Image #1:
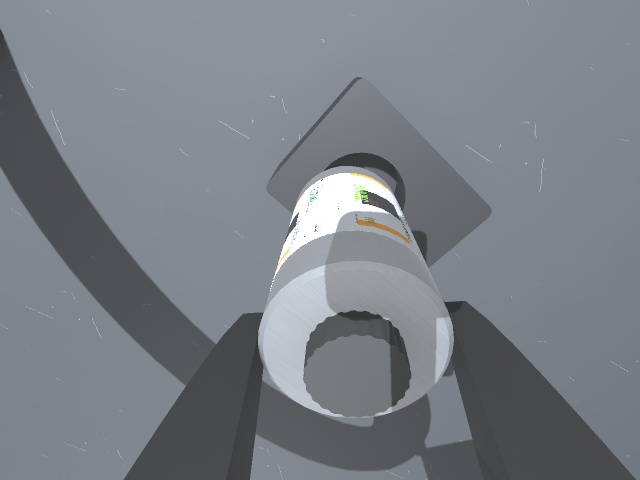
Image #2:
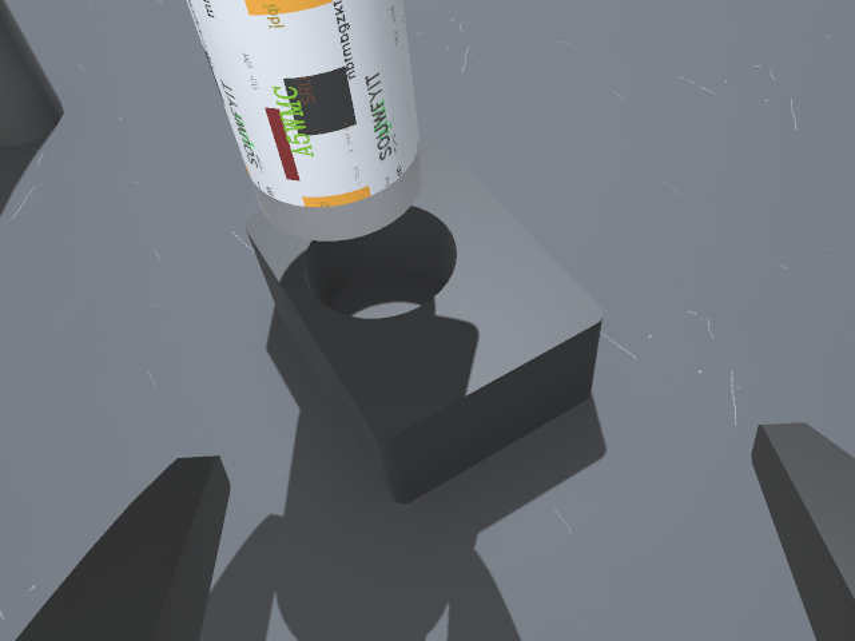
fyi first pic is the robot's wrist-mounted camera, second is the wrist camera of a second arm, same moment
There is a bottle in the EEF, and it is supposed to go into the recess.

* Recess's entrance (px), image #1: (359, 198)
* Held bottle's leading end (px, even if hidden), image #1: (346, 216)
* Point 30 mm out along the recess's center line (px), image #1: (362, 212)
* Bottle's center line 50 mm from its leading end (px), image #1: (348, 250)
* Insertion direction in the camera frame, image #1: [0.03, -0.42, 0.91]
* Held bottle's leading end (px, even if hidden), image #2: (341, 183)
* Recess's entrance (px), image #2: (379, 257)
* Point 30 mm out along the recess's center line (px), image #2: (369, 206)
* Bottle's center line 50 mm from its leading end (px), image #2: (315, 73)
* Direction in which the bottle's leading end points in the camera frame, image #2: [0.09, 0.60, 0.79]
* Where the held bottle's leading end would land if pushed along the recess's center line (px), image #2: (357, 251)
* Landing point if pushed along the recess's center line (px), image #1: (344, 197)
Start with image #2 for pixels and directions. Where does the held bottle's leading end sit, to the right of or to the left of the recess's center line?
Left
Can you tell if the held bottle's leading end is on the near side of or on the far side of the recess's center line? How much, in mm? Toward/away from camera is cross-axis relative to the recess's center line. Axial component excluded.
Far side, 5.8 mm
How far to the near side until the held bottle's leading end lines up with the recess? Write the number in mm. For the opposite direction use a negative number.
5.8
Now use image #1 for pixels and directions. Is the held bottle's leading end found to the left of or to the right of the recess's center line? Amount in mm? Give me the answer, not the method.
Left, 10.4 mm
